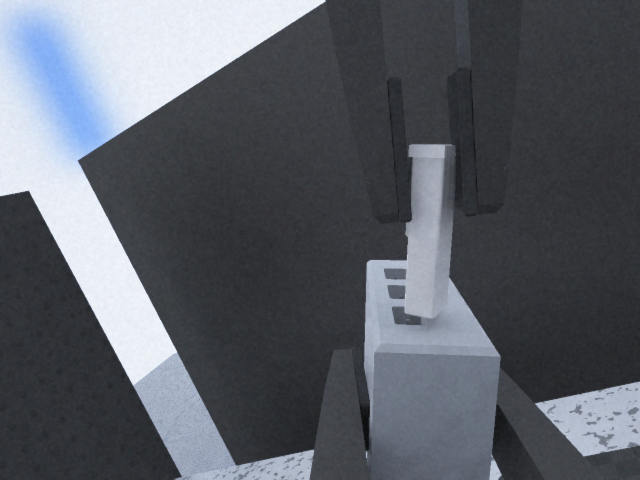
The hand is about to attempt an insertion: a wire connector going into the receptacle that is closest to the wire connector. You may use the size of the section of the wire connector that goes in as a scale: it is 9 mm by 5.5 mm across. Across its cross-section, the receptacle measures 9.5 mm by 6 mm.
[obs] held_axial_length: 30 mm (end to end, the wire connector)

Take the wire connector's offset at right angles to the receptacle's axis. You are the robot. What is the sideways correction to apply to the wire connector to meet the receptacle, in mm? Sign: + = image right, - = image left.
-3.1 mm

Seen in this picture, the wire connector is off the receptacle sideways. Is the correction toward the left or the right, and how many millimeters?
Toward the left, 3.1 mm

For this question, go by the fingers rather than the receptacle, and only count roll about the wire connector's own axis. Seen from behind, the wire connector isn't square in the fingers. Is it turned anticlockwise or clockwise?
clockwise

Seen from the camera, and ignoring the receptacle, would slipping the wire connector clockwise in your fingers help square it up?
No

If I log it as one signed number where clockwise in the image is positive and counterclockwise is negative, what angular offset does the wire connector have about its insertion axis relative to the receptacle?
25.8°

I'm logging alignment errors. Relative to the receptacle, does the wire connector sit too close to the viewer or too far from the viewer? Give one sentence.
It sits too close to the viewer.

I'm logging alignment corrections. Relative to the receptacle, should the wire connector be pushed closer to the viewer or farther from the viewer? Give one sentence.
It should be pushed farther from the viewer.

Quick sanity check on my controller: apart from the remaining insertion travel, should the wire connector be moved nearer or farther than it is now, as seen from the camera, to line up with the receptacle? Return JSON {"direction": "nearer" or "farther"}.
{"direction": "farther"}
